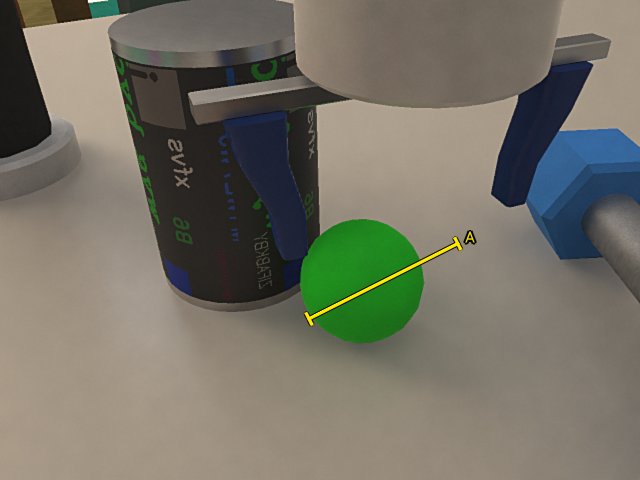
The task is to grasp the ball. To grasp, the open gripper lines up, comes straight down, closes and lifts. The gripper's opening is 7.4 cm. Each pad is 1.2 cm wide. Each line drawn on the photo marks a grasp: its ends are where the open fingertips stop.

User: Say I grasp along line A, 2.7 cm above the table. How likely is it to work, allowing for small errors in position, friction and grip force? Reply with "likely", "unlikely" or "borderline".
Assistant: likely
